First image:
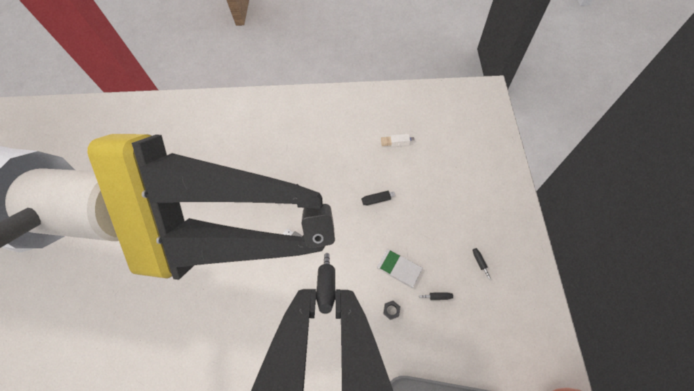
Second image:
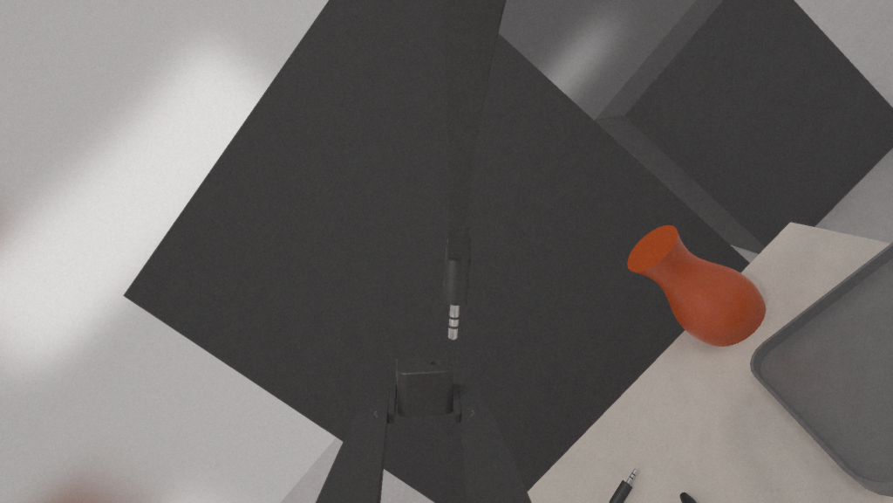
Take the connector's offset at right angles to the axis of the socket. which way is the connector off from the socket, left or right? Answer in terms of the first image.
right
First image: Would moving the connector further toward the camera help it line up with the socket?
Yes
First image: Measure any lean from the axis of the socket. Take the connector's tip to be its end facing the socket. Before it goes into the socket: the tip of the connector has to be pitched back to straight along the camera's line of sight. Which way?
Away from the lens
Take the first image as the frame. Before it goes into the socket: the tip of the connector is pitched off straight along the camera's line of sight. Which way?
Toward the lens
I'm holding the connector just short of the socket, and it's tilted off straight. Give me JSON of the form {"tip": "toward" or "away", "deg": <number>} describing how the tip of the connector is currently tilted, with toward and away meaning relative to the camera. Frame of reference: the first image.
{"tip": "toward", "deg": 4.6}
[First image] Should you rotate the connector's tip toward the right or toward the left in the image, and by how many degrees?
Toward the left, 1.7°
